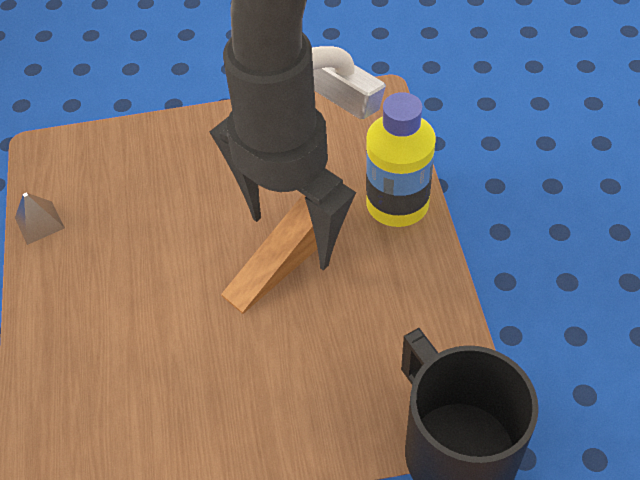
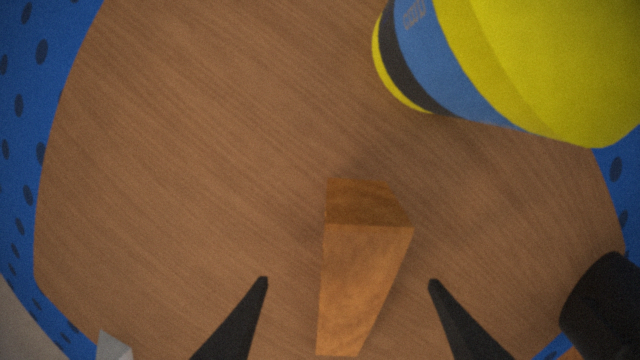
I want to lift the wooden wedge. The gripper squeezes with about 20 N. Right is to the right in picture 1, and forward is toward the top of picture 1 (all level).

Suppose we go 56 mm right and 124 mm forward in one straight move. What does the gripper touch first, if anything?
The bottle
